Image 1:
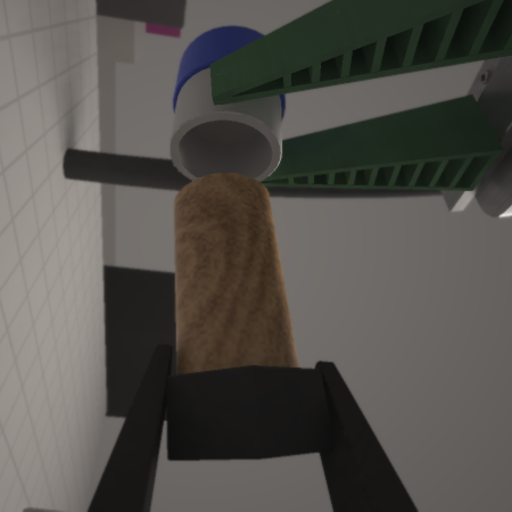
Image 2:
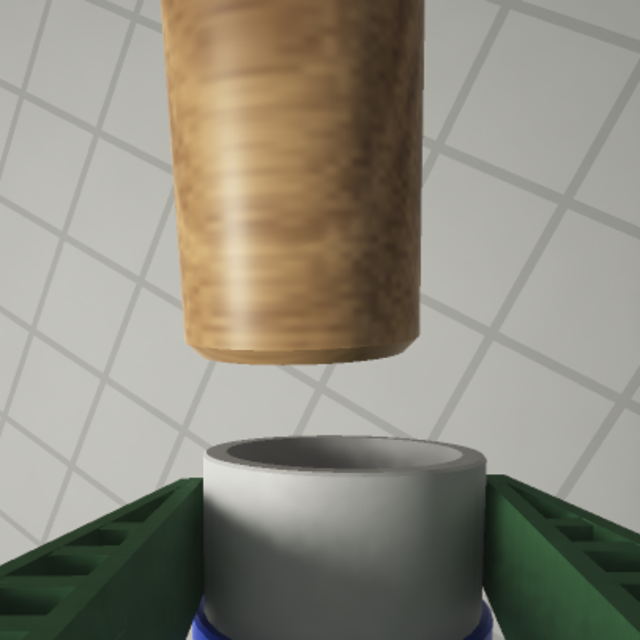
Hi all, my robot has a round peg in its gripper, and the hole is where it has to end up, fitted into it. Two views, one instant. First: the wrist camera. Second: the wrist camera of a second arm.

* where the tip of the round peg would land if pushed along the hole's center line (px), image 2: x=302, y=448
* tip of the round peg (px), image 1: x=220, y=199
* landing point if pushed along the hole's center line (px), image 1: x=223, y=167
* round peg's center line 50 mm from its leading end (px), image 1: x=236, y=355
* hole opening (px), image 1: x=224, y=156

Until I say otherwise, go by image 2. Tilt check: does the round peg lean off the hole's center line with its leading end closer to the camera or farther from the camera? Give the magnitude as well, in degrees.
farther, 8.3°

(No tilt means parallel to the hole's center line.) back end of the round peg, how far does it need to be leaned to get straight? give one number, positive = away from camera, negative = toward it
+8.3°
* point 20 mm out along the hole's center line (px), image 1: x=220, y=206
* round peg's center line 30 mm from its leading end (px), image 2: x=296, y=109
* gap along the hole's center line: 13.3 mm
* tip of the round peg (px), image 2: x=303, y=350
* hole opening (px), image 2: x=343, y=450

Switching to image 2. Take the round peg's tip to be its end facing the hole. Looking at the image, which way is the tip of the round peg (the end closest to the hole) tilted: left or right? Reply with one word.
right

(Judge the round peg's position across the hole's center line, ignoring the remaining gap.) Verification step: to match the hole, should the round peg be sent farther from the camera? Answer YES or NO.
NO

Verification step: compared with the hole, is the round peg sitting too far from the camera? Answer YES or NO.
YES
